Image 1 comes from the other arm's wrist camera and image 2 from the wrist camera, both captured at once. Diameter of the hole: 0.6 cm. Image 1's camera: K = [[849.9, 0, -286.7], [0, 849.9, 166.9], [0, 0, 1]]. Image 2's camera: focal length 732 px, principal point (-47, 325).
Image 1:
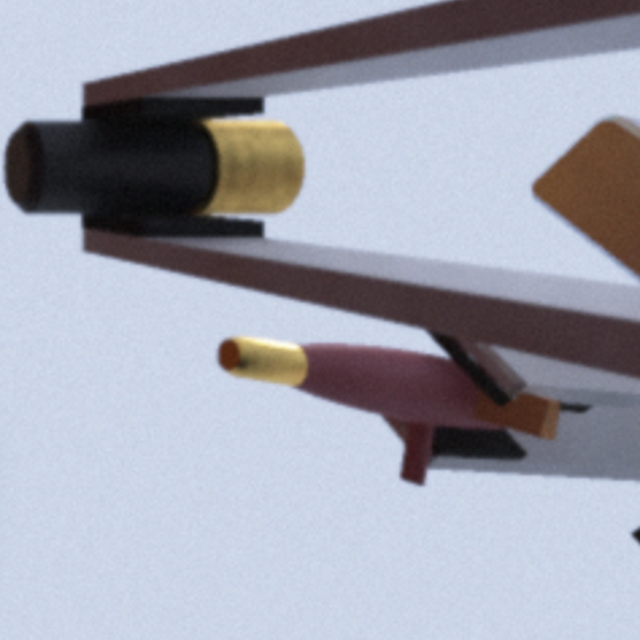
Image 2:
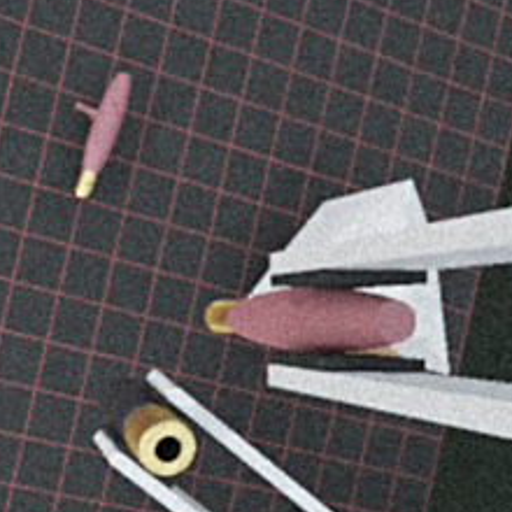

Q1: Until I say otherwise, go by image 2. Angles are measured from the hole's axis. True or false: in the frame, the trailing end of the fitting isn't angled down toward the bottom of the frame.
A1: True
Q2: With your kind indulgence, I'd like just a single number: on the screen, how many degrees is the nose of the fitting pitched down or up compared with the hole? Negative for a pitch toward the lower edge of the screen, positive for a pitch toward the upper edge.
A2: -12°
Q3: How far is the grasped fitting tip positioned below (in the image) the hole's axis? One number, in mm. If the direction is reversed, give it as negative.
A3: -28.1
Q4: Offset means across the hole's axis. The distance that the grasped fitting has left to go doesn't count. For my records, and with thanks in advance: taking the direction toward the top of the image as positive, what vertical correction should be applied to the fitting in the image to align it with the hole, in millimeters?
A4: -28.1 mm
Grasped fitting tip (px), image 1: (228, 354)
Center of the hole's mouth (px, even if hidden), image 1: (274, 167)
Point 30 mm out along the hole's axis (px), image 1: (510, 167)
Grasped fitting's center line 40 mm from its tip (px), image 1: (478, 397)
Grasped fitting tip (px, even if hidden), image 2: (216, 316)
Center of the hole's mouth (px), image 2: (168, 449)
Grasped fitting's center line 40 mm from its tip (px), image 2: (349, 320)
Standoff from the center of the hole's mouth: 1.6 mm
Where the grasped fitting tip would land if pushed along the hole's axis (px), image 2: (213, 314)
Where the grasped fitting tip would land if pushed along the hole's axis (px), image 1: (217, 354)
